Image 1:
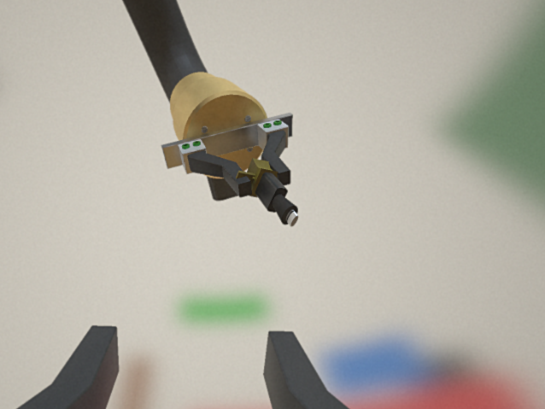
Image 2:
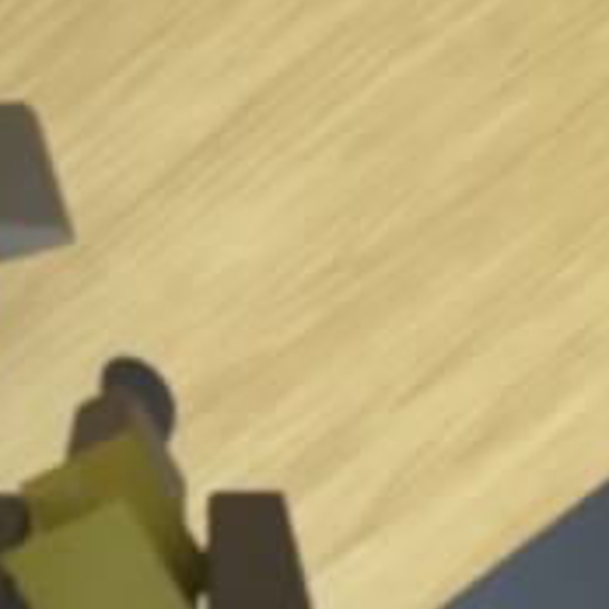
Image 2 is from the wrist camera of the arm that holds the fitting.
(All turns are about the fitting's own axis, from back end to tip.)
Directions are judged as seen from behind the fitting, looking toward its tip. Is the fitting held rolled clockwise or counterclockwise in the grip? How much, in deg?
counterclockwise, 27°

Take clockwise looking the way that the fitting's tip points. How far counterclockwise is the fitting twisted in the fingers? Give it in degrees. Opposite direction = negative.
27

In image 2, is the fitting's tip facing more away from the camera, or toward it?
away
